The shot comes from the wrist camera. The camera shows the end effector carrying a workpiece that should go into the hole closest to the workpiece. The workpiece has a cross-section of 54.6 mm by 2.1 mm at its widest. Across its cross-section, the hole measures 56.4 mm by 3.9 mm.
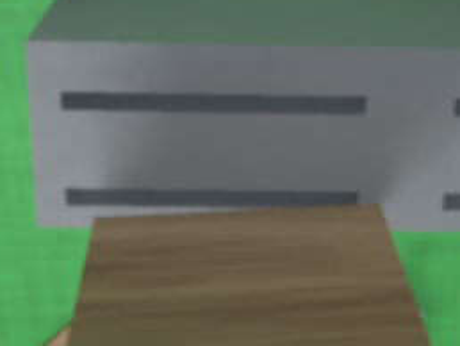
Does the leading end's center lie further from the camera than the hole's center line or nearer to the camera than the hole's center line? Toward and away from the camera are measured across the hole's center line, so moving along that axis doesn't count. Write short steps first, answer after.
Leading end at [239, 214], hole at [212, 198]
Gap along the axis ≈ 1.8 mm
Pushed straight in, it lands at [239, 208]
Its miss has a component of 8.7 px further from the camera
Scale that way ≈ 4.42 px/mm
Offset = 8.7 / 4.42 = 2.0 mm
So: further

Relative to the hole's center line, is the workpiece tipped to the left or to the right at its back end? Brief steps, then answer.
Leading end at [239, 214]
20 mm back along its center line: [245, 299]
If it were straight, that would be at [238, 297]
The difference has a component of 7.2 px to the right
At about 6.12 px/mm, that's 7.2 / 6.12 = 1.2 mm
Its back end leans asin(1.2 / 20) = 3° that way, so its leading end points to the left
So: right

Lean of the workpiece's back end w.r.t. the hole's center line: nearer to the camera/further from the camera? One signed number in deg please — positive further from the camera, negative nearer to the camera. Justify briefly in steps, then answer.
Leading end at [239, 214]
20 mm back along its center line: [245, 299]
If it were straight, that would be at [238, 297]
The difference has a component of 1.2 px further from the camera
At about 5.02 px/mm, that's 1.2 / 5.02 = 0.2 mm
Its back end leans asin(0.2 / 20) = 1° that way, so its leading end points nearer to the camera
So: 1
